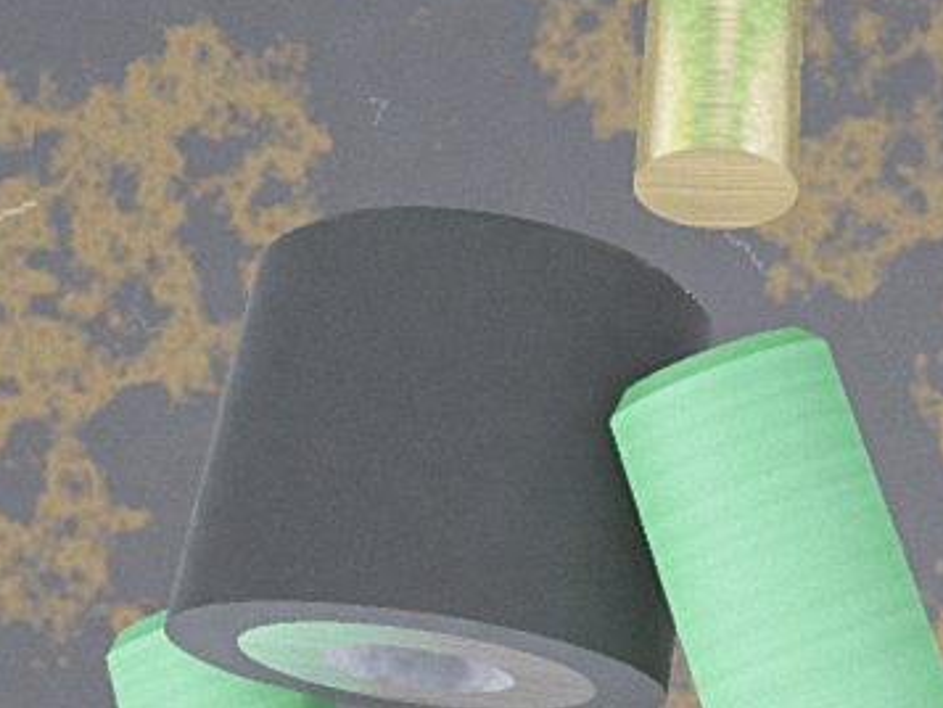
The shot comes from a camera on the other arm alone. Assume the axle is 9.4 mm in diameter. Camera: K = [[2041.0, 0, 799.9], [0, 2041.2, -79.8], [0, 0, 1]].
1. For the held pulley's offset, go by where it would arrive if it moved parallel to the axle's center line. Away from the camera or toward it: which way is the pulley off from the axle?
away
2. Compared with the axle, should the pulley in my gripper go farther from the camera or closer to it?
It should go closer to the camera.
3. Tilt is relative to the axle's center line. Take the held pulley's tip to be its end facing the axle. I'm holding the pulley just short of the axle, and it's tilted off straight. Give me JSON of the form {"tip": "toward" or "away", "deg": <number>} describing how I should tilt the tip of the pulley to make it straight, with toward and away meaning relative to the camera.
{"tip": "away", "deg": 5}
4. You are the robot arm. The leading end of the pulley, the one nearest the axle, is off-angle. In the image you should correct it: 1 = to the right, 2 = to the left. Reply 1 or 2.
2
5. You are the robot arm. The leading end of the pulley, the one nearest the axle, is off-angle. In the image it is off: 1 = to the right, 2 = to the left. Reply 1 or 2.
1
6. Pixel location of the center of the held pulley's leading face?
(489, 297)
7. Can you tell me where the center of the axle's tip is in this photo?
(715, 189)
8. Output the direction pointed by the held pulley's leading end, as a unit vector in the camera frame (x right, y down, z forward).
[0.10, -0.84, 0.53]
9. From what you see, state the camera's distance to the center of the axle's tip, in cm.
11.7 cm
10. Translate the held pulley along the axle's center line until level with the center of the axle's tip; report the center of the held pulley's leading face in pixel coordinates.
(492, 273)
